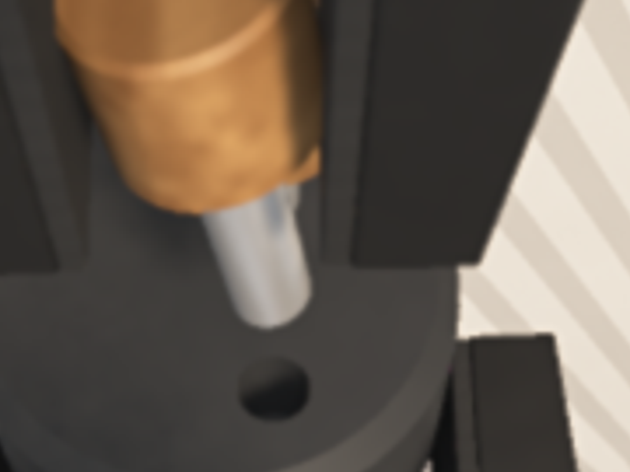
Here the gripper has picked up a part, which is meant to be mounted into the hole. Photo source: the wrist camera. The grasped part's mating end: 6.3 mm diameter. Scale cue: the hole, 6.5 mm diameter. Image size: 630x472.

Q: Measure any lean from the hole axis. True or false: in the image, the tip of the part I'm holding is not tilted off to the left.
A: True
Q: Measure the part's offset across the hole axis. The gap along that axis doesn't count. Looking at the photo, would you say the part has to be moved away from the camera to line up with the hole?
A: No
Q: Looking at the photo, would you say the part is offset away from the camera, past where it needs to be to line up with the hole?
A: Yes
